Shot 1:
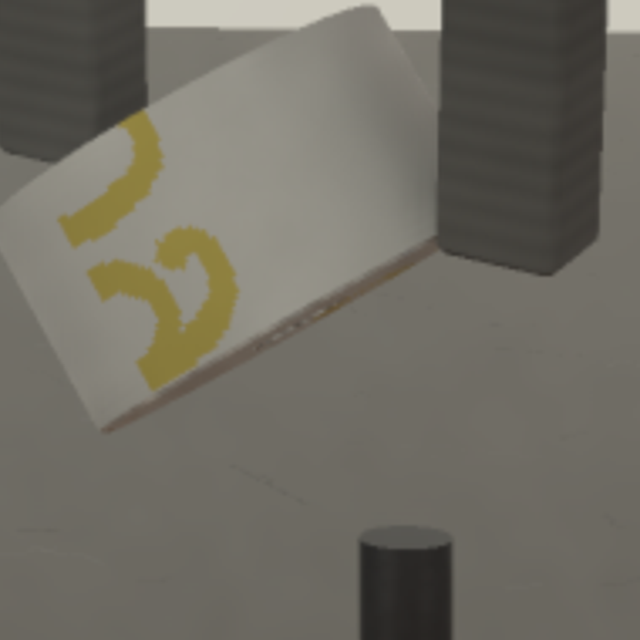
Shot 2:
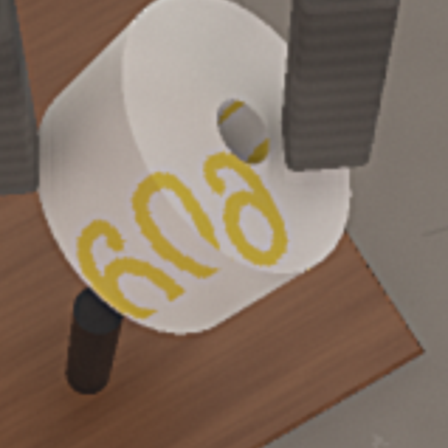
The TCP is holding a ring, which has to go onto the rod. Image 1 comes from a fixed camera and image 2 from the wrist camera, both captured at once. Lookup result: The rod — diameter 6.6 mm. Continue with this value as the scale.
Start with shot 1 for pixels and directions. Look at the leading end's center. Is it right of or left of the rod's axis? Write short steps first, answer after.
Leading end at [299, 324], rod at [405, 537]
Gap along the axis ≈ 15.7 mm
Pushed straight on, it lands at [301, 547]
Its miss has a component of 104.6 px left
Scale that way ≈ 14.33 px/mm
Offset = 104.6 / 14.33 = 7.3 mm
So: Left

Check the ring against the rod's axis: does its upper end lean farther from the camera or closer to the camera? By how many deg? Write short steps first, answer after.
If it were straight, the ring would be seen about 80° from end-on
It's seen about 92° from end-on
Its upper end leans 92 - 80 = 12° farther from the camera, so its leading end points closer to the camera
So: Farther, 12 deg

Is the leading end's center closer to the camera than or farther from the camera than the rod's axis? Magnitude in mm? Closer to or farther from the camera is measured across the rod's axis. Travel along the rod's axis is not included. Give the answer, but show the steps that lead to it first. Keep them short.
Shot 1: leading end at [299, 324], rod at [405, 537]
Shot 2: leading end at [148, 205], rod at [98, 309]
Let g be the gap along the axis, d the offset away from shot 1's camera, and s the offset to the right in shot 1
s ≈ -7.3 mm
In shot 1 it looks 14.4 mm out along the axis: 0.97 g + 0.25 d = 14.4
In shot 2 it looks 12.5 mm out along the axis: 0.38 g - 0.71 d - 0.59 s = 12.5
Solving: g = 15.7 mm, d = -3.2 mm
So: Closer, 3.2 mm

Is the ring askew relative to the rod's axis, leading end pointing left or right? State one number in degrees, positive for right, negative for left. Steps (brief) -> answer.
Leading end at [299, 324]
10 mm back along its center line: [228, 198]
If it were straight, that would be at [298, 180]
The difference has a component of 70.6 px left
At about 14.4 px/mm, that's 70.6 / 14.4 = 4.9 mm
Its upper end leans asin(4.9 / 10) = 29° that way, so its leading end points right
So: 29
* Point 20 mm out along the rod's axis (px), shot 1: [403, 254]
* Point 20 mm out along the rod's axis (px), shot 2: [111, 240]
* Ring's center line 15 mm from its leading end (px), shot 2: [234, 139]
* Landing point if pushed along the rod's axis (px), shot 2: [135, 262]

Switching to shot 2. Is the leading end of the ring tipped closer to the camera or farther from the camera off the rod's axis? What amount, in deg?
Closer, 13 deg
